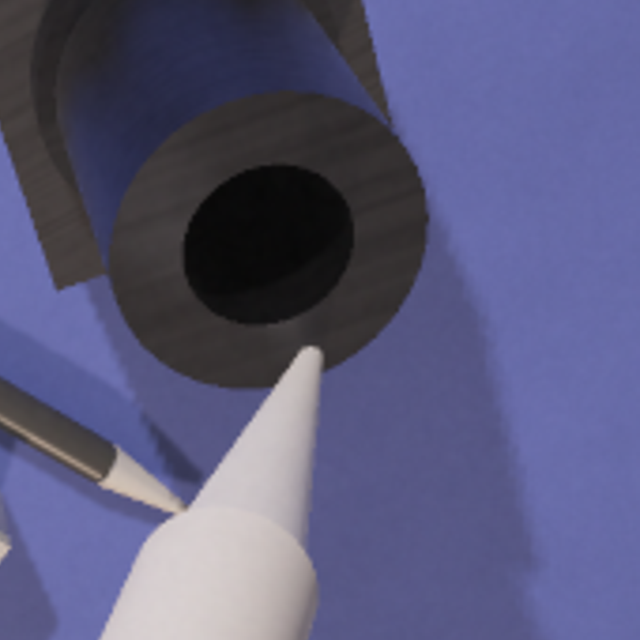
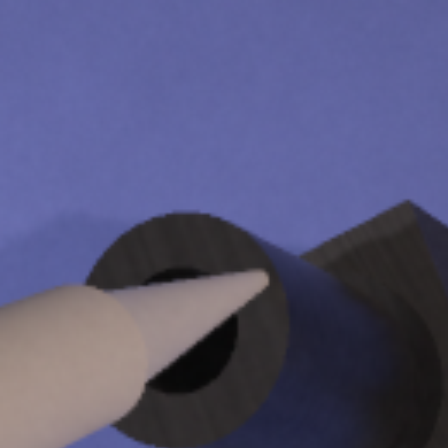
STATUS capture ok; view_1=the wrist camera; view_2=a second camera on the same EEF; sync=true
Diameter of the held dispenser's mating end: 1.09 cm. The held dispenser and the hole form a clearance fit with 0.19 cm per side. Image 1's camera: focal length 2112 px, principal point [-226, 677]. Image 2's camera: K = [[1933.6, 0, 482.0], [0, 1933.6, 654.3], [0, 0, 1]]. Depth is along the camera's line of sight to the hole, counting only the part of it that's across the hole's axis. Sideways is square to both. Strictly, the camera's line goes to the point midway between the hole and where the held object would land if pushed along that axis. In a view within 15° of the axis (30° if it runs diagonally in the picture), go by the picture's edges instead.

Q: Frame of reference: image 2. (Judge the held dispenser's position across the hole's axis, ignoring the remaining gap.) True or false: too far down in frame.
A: False

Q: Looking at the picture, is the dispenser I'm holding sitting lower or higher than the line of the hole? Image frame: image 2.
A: higher

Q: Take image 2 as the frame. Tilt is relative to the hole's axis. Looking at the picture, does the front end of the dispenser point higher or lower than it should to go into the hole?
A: higher

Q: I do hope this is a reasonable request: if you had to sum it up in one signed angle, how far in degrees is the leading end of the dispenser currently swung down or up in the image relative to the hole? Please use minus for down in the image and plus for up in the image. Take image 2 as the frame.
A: +19°

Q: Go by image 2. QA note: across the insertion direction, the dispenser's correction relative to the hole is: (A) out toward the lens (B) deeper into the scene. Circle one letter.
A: B

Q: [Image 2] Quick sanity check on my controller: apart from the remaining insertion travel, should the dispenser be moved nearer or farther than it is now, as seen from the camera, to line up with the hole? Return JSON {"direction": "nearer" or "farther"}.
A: {"direction": "farther"}

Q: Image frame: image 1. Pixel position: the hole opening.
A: [268, 246]

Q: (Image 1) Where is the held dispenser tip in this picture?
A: [310, 358]

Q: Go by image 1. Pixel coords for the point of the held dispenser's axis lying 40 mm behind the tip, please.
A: [231, 571]

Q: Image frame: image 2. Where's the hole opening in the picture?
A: [179, 330]

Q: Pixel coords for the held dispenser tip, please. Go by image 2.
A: [259, 279]

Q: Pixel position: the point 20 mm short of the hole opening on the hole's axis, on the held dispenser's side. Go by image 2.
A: [94, 299]

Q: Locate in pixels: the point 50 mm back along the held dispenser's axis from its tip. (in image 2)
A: [43, 372]

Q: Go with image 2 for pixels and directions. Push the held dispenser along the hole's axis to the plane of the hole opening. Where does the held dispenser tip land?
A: [261, 280]

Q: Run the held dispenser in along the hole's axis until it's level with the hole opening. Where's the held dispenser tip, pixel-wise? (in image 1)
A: [309, 356]
